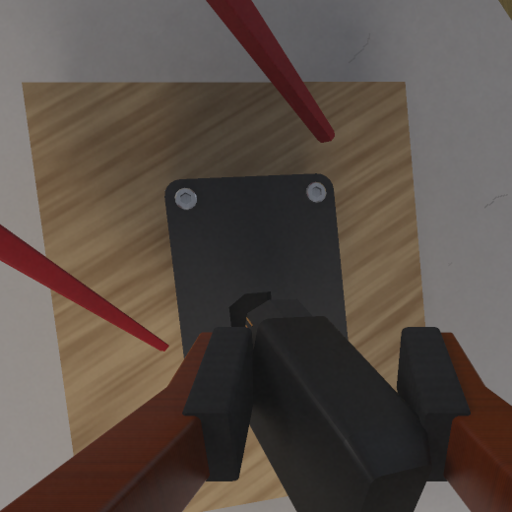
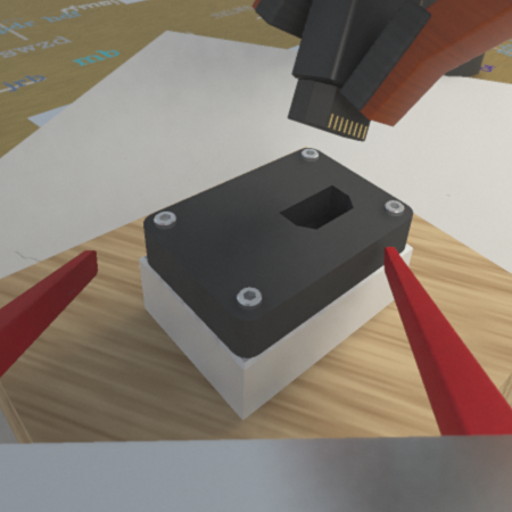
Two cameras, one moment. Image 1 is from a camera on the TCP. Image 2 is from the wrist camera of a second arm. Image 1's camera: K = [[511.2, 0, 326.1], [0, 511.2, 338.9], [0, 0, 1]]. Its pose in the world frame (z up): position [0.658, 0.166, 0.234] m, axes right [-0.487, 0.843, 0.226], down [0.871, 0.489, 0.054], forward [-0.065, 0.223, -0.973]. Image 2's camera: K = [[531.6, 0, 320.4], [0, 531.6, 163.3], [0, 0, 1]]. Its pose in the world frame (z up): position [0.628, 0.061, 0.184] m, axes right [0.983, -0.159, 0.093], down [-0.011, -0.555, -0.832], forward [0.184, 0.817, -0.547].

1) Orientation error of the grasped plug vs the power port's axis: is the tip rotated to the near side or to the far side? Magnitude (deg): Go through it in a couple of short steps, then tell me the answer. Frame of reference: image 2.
If it were straight, the grasped plug would be seen about 60° from end-on
It's seen about 93° from end-on
Its tail end leans 93 - 60 = 33° to the far side, so its tip points to the near side
Answer: 33° to the near side
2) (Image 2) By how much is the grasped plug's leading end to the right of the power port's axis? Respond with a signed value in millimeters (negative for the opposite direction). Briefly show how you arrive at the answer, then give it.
Tip at [330, 131], power port at [320, 208]
Gap along the axis ≈ 25.1 mm
Pushed straight in, it lands at [321, 206]
Its miss has a component of 0.6 px right
Scale that way ≈ 3.43 px/mm
Offset = 0.6 / 3.43 = 0.2 mm
Answer: 0.2
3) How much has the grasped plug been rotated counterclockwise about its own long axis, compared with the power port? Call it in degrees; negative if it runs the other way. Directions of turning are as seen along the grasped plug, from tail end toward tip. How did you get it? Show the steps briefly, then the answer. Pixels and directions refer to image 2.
Across its tip, its midline runs from [300, 121] to [357, 140]
Matched to the power port, that would run from [305, 122] to [353, 139]
So it's rolled about 8° clockwise
Answer: -8
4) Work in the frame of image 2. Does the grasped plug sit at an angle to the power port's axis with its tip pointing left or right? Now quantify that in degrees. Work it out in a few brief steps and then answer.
Tip at [330, 131]
30 mm back along its center line: [361, 23]
If it were straight, that would be at [343, 21]
The difference has a component of 19.0 px right
At about 3.99 px/mm, that's 19.0 / 3.99 = 4.8 mm
Its tail end leans asin(4.8 / 30) = 9° that way, so its tip points left
Answer: 9° left
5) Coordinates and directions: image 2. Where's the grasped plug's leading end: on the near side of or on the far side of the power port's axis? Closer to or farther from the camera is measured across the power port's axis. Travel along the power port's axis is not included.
far side
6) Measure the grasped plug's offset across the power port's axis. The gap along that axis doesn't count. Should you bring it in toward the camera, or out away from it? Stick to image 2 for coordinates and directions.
In toward the camera
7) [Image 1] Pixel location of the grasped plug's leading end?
[265, 340]
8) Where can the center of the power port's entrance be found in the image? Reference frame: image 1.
[253, 332]
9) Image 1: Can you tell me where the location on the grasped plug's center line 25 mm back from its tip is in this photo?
[312, 405]
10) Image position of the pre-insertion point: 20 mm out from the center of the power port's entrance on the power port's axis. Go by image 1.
[260, 335]
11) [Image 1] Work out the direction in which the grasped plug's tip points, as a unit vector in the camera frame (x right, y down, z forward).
[-0.46, -0.52, 0.72]
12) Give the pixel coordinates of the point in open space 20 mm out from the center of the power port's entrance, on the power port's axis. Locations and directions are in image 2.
[327, 149]
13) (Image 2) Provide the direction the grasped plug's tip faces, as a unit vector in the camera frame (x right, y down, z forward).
[-0.27, 0.96, 0.01]
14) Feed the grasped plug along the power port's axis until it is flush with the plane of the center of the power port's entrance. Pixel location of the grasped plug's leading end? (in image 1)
[255, 335]
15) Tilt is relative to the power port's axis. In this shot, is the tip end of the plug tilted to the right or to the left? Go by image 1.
It's tilted to the left.
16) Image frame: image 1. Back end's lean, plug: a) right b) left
a
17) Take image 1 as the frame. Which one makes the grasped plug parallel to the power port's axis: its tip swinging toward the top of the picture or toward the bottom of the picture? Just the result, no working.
down
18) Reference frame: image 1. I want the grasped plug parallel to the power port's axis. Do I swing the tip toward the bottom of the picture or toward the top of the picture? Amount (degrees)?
29° down
